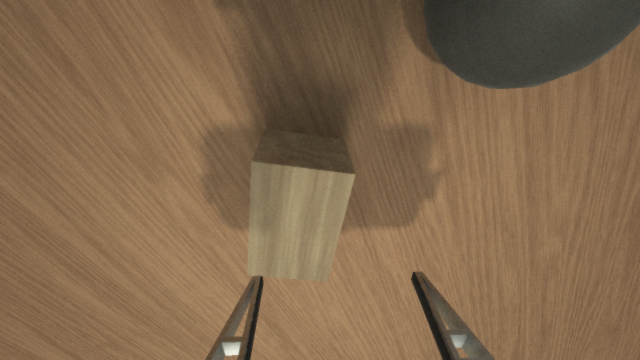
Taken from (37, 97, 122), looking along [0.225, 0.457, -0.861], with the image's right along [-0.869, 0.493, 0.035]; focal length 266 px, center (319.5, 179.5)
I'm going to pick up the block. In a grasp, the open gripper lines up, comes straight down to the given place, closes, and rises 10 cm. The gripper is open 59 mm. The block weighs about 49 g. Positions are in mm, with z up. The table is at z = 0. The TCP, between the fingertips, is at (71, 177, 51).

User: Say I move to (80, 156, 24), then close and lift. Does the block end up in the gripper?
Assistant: Yes.

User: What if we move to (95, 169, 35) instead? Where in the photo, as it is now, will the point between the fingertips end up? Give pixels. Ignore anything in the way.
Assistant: (280, 258)

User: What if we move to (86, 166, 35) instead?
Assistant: (293, 246)

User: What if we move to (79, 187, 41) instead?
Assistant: (331, 279)

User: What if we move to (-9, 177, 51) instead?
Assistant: (554, 189)

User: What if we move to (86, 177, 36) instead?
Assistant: (305, 262)

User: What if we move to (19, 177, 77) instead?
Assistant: (518, 289)

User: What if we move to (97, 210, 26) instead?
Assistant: (320, 292)

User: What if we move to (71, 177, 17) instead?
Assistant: (331, 222)
